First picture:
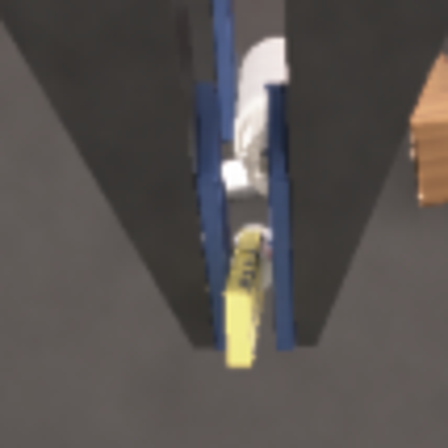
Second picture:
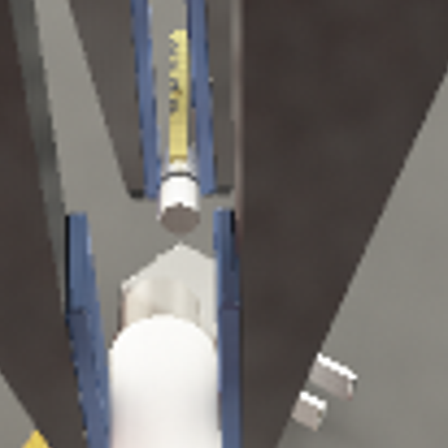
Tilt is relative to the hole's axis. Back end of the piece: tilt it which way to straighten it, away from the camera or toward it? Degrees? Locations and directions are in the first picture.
Away from the camera, 6°

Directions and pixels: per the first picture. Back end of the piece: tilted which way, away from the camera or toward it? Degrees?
Toward the camera, 6°

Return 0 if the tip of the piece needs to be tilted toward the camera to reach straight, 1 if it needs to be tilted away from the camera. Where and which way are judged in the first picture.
0

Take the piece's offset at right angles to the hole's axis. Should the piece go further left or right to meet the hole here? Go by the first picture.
right

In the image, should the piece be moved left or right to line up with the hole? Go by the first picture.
Right

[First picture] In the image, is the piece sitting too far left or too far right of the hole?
Left

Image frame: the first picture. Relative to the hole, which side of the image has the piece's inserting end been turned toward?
Right

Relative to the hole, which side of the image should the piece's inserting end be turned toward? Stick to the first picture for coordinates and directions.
Left

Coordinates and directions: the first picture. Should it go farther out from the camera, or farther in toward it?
Farther in toward the camera, 2.8 mm.
